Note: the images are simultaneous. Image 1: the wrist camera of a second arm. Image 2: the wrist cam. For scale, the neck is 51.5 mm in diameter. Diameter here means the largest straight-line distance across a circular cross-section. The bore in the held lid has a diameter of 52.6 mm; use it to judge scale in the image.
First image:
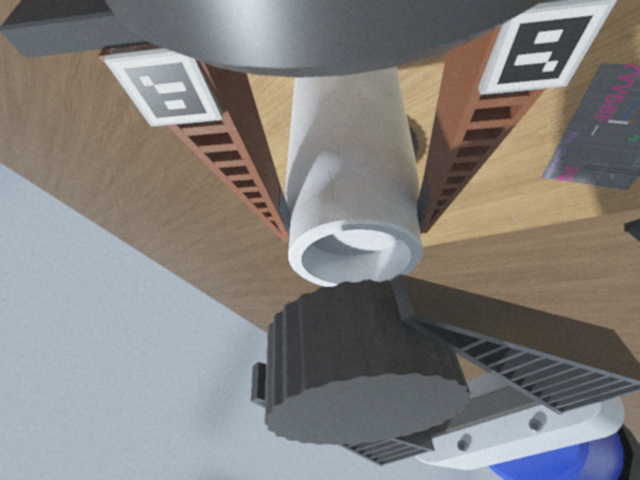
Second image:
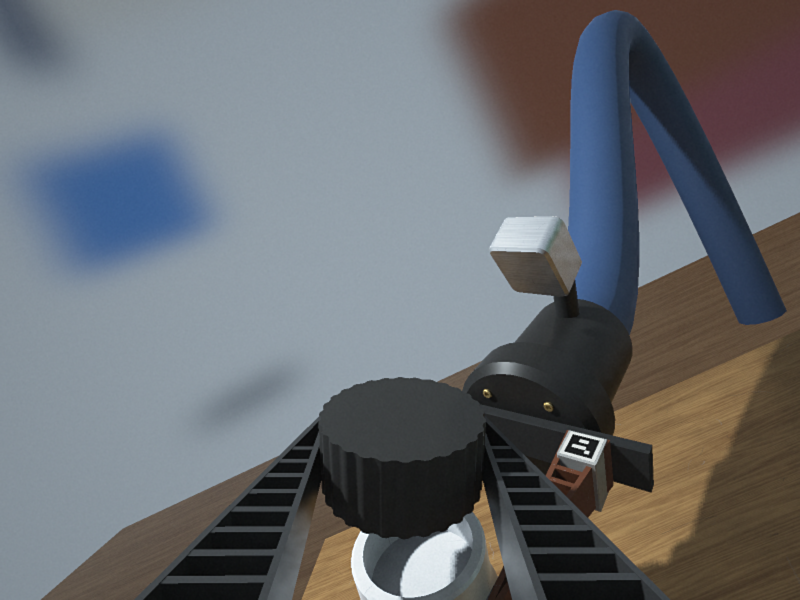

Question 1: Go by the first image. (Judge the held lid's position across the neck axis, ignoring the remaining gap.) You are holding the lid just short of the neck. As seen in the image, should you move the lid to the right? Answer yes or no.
Yes
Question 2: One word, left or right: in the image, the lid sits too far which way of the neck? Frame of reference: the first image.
left
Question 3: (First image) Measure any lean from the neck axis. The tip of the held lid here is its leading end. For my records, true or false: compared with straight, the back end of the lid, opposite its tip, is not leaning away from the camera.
True
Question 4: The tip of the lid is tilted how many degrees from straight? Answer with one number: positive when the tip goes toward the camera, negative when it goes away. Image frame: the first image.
-10°
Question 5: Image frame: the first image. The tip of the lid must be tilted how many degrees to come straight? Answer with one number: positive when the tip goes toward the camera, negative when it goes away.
+10°
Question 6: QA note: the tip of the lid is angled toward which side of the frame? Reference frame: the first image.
Left
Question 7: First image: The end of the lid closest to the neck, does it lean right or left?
It leans left.
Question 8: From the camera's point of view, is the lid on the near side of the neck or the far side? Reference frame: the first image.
The near side.
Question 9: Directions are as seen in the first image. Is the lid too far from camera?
No
